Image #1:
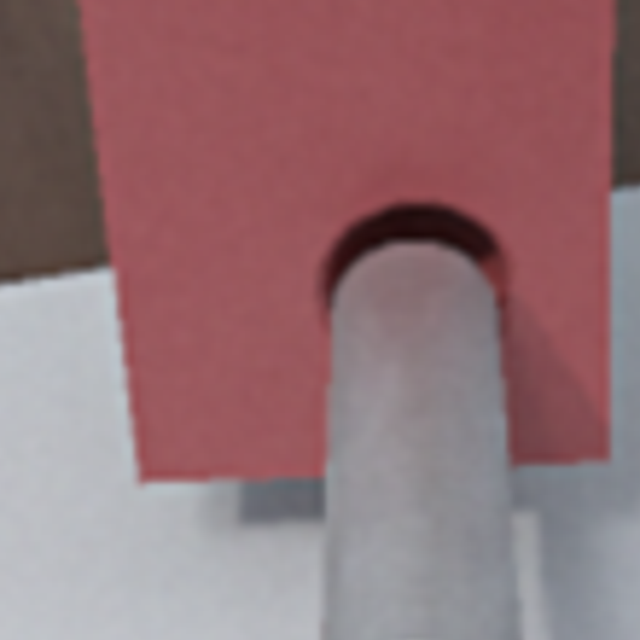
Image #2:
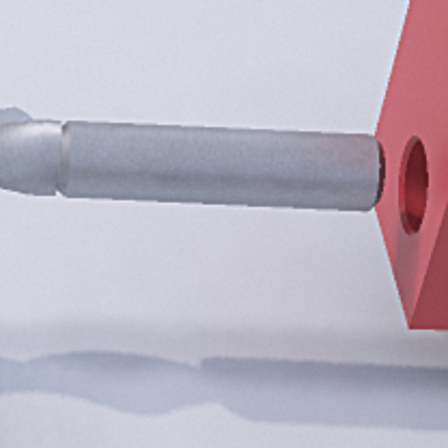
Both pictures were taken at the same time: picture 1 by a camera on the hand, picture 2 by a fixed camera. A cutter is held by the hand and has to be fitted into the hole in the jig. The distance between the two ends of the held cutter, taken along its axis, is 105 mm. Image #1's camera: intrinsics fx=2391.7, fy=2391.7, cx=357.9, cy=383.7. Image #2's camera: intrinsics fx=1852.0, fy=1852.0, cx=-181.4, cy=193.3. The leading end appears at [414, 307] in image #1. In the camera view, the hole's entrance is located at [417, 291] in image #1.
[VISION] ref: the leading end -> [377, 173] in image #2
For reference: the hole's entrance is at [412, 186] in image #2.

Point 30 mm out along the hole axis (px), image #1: [431, 528]
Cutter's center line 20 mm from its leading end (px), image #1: [417, 463]
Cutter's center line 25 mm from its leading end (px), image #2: [207, 165]
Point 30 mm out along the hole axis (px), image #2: [210, 179]
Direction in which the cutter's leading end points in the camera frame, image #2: [1.00, 0.05, -0.04]
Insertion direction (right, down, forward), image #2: [1.00, 0.03, -0.03]
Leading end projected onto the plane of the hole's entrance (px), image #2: [415, 174]
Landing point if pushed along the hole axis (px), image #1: [412, 268]

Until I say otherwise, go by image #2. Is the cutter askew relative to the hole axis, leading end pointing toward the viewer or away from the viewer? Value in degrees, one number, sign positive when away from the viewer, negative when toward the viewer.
-1

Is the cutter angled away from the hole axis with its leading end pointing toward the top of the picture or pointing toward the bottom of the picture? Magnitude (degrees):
Down, 1 degree

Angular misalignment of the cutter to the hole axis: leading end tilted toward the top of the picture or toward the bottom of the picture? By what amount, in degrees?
Down, 1 degree
